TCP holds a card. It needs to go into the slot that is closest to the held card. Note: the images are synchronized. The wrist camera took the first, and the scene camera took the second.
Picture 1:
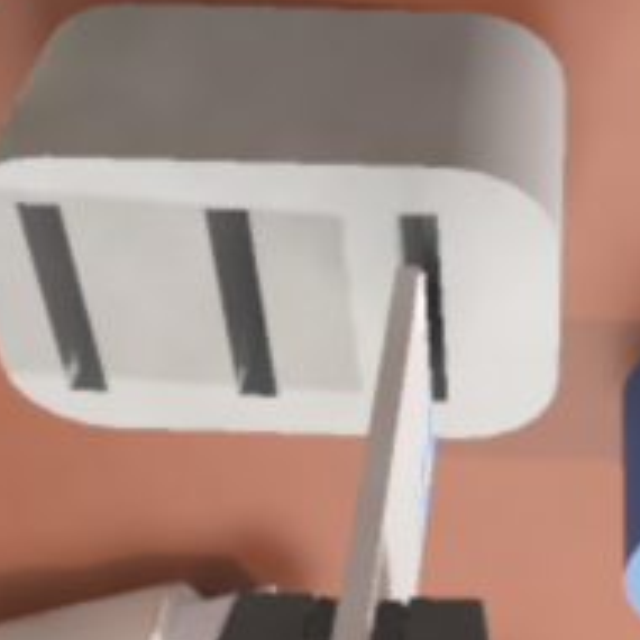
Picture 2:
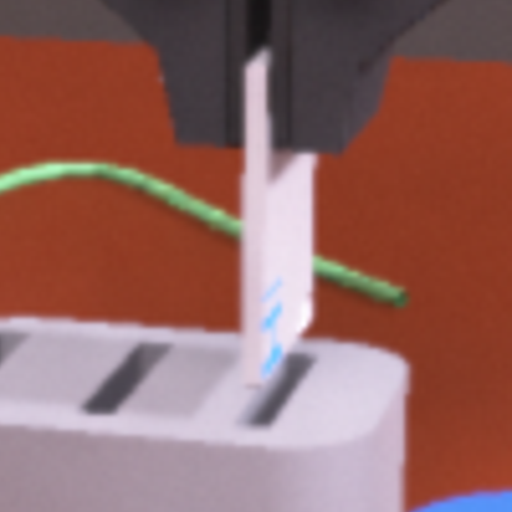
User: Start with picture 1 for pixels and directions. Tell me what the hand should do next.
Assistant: It's lined up and straight, so guide it straight in.
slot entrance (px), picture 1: (422, 312)
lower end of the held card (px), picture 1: (416, 357)
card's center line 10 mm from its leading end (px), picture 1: (399, 475)
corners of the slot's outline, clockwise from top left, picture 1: (393, 213), (437, 214), (448, 402), (408, 401)
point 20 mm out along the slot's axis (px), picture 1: (387, 553)
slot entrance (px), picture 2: (277, 389)
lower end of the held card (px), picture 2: (277, 351)
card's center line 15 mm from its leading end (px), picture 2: (279, 210)
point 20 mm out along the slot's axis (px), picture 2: (280, 201)
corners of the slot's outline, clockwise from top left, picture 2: (284, 352), (319, 355), (269, 428), (232, 425)
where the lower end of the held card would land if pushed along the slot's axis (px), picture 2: (277, 389)
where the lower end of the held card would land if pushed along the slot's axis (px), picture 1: (422, 314)
